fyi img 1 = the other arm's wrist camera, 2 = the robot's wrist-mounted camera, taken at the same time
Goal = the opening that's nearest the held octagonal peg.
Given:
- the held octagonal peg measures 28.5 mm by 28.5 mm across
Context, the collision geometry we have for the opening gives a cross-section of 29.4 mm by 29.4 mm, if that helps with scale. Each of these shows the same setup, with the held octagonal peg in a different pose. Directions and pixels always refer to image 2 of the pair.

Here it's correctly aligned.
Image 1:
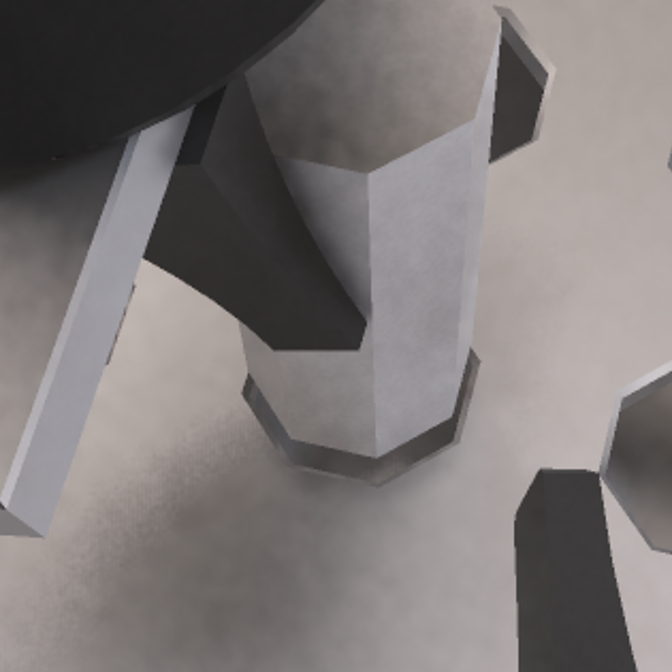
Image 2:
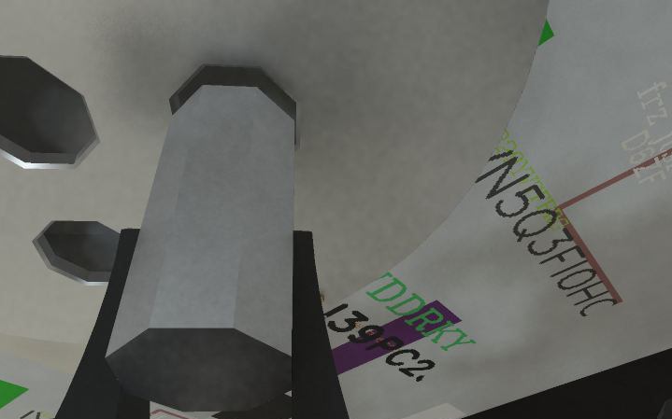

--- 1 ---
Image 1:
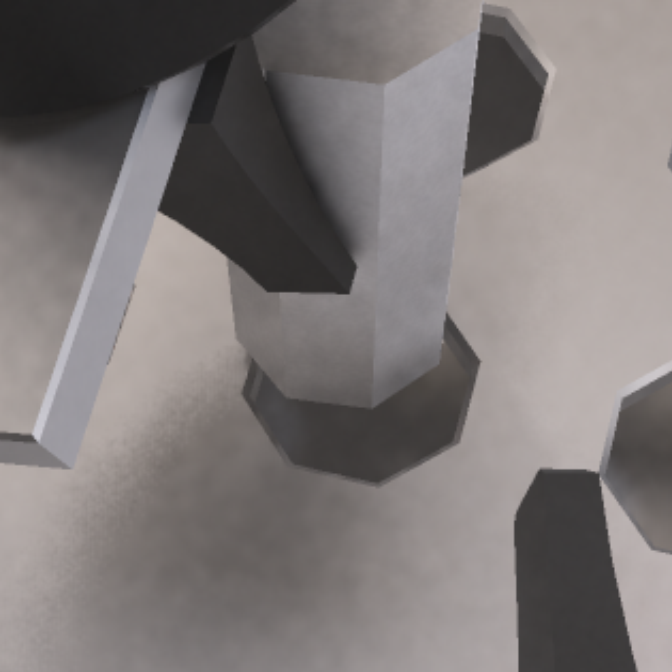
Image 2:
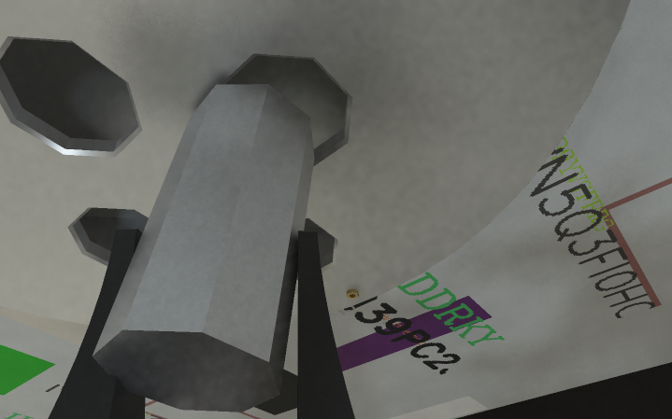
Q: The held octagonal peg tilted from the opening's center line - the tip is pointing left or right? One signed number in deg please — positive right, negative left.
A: 4
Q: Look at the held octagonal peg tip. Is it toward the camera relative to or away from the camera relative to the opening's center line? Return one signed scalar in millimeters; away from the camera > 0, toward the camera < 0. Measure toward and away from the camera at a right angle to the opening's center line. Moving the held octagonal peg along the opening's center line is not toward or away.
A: 6
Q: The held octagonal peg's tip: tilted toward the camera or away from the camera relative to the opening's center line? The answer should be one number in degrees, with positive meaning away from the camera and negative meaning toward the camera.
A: 1
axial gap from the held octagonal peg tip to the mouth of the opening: 3 mm
